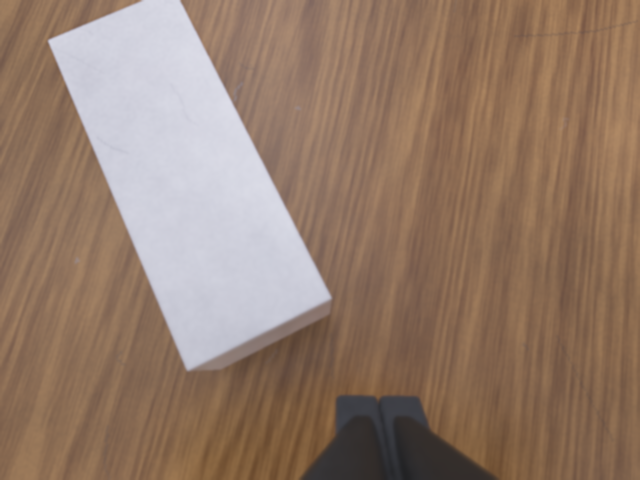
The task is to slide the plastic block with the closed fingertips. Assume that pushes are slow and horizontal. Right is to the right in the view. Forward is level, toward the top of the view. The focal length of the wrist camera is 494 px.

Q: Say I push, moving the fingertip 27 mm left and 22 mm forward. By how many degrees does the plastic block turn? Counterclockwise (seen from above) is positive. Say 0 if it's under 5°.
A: -10
